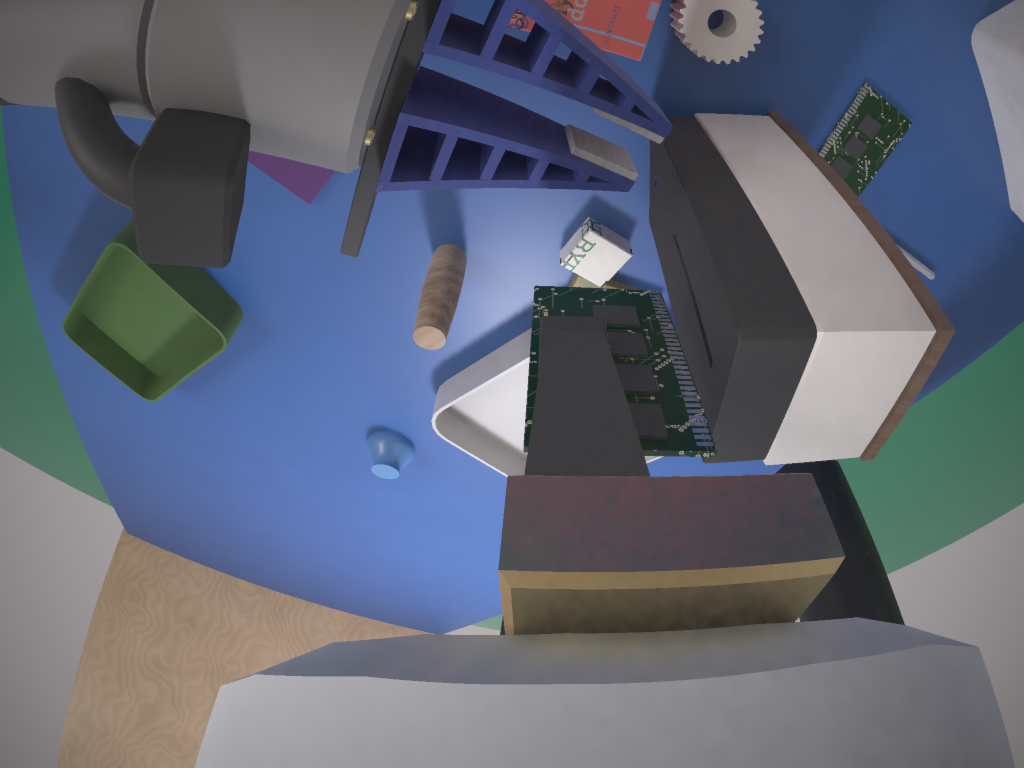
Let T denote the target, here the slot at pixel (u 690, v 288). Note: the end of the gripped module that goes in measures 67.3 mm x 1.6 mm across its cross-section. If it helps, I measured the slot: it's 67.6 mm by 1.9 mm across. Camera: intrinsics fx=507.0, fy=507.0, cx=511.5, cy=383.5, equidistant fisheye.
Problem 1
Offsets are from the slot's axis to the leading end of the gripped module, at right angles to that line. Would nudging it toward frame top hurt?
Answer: No
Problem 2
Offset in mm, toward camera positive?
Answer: 42 mm
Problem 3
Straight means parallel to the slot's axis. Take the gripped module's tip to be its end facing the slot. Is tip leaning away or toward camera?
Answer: away
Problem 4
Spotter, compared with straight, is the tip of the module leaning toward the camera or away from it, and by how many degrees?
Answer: Away from the camera, 5°
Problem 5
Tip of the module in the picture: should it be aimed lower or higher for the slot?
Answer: higher
